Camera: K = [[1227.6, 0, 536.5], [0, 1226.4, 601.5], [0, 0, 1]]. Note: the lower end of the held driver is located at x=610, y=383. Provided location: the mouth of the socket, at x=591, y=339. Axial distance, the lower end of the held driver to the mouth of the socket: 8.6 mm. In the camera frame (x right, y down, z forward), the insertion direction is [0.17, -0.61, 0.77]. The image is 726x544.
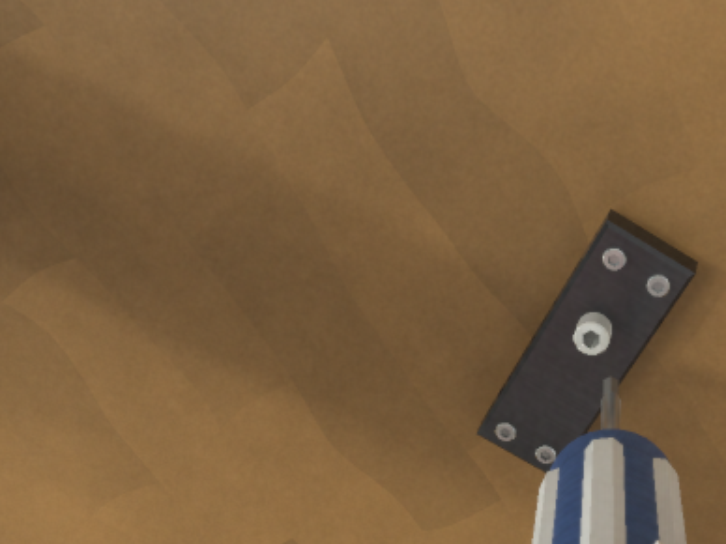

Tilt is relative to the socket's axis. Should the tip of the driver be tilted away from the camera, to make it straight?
No
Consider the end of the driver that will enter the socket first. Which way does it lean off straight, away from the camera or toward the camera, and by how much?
Away from the camera, 11°
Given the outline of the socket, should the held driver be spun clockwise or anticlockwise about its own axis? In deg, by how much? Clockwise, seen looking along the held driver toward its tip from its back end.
Hard to tell from this view: somewhere between 10 degrees clockwise and 19 degrees anticlockwise. I'd look again from closer, or from another side.
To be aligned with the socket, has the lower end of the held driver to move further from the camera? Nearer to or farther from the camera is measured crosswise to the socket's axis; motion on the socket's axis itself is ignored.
no
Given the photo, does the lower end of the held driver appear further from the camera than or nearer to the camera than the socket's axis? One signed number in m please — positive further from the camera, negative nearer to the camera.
0.0038
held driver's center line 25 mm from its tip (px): x=610, y=426
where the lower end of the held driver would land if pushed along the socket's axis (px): x=615, y=364
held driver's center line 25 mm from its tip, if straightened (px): x=594, y=447
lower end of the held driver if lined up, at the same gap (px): x=585, y=358
